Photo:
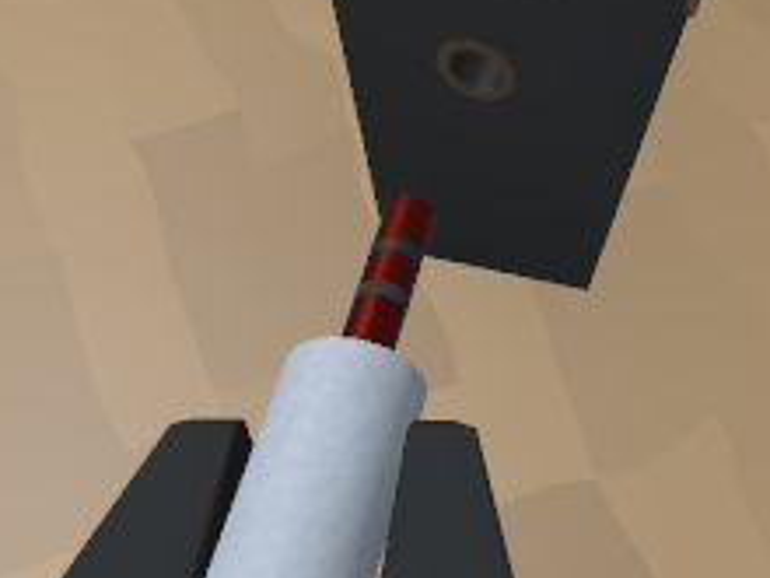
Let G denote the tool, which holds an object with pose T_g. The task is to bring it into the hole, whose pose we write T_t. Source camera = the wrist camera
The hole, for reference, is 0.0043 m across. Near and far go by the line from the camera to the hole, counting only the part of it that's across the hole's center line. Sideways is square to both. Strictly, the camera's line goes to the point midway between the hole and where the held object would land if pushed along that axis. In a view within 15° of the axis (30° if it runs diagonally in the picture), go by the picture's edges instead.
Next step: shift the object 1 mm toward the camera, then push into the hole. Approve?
No. Tilt the object's rear end 7° left and 5° away from the camera, pivoting on its tip. Then make that move, and push it straight in.
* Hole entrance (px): (475,70)
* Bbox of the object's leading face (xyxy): [395, 194, 430, 217]
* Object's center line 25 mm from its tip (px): (302,547)
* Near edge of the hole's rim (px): (483,54)
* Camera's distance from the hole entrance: 11.7 cm
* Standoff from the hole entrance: 13 mm
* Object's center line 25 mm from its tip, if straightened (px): (246,543)
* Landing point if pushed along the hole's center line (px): (476,75)
